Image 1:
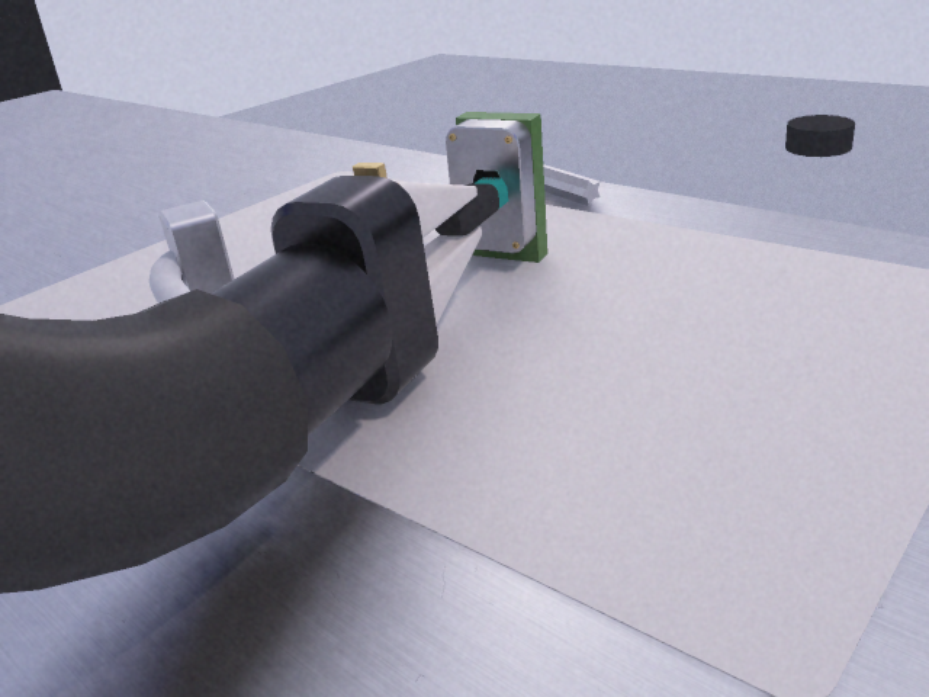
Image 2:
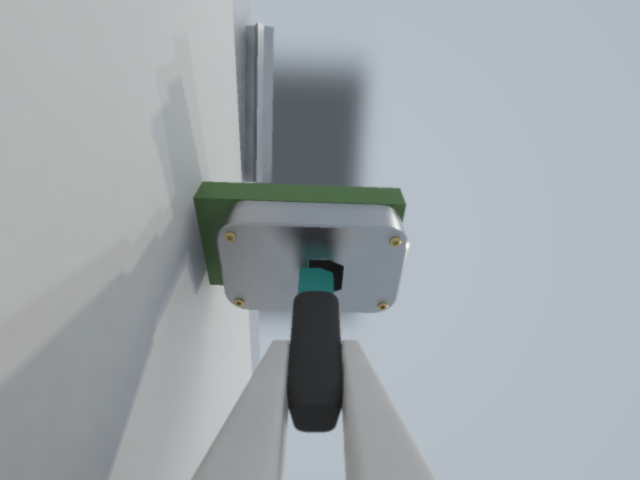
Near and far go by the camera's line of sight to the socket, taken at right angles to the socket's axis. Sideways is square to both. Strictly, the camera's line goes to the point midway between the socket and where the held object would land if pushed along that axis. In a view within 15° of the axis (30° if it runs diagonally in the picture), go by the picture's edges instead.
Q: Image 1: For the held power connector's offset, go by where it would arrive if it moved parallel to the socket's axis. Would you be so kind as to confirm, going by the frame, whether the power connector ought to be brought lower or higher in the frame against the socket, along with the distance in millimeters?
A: Higher, 4.7 mm
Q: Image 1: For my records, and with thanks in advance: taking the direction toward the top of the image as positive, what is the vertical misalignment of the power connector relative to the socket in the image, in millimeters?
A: -4.7 mm
